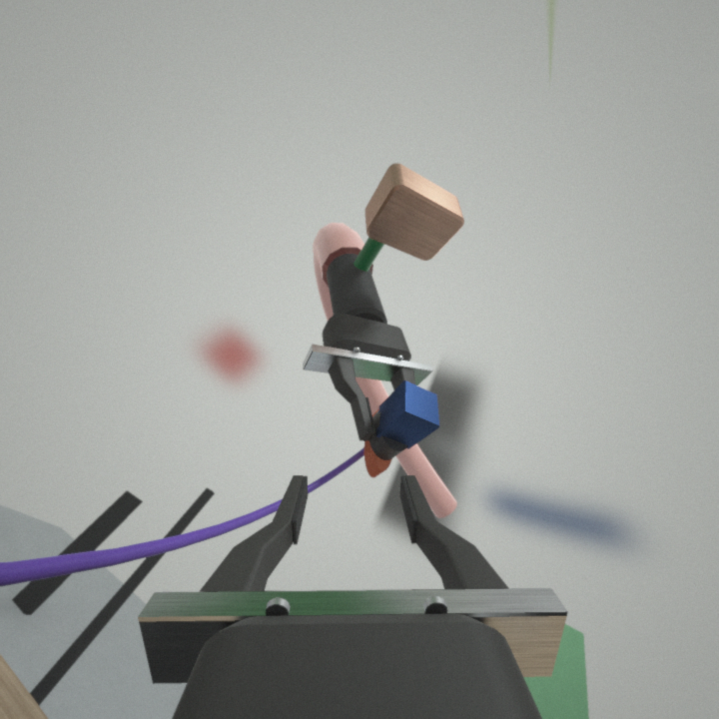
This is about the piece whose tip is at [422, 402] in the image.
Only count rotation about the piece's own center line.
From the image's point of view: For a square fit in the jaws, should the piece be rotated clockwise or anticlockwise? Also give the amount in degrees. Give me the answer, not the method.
19 degrees anticlockwise
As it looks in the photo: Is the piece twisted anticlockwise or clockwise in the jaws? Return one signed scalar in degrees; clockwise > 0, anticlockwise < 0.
+19
